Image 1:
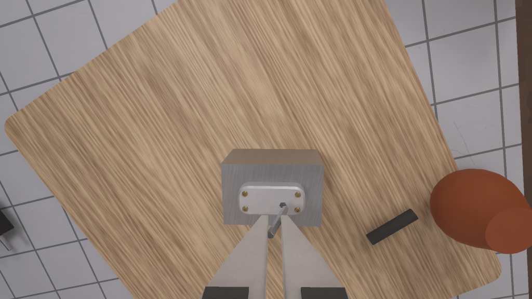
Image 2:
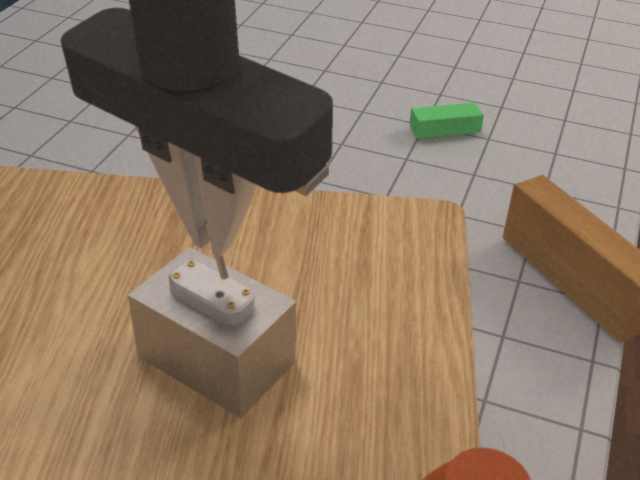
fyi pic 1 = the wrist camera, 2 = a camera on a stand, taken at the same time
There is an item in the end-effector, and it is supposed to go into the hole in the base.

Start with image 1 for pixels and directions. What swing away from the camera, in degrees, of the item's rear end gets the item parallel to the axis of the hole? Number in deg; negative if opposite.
1

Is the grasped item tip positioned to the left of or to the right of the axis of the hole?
right

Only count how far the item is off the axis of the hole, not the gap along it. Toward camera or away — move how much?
3.1 mm away from the camera.

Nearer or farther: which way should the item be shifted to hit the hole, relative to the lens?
Farther

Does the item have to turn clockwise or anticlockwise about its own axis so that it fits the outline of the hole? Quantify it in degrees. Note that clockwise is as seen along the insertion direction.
Hard to tell from this view: probably between 32° clockwise and 0°. I'd look again from closer, or from another side.
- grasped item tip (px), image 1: [285, 208]
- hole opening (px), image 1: [282, 205]
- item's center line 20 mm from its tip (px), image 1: [277, 222]
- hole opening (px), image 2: [219, 294]
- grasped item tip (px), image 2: [224, 277]
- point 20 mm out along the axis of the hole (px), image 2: [217, 266]
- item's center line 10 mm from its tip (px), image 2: [220, 261]
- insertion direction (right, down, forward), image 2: [-0.03, 0.77, 0.64]
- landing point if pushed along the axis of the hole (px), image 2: [225, 292]
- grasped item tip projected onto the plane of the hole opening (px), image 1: [285, 201]

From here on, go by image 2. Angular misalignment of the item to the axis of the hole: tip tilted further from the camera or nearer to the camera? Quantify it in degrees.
nearer, 10°

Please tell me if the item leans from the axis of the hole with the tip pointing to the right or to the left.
right

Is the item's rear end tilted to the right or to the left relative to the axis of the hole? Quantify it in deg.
left, 11°
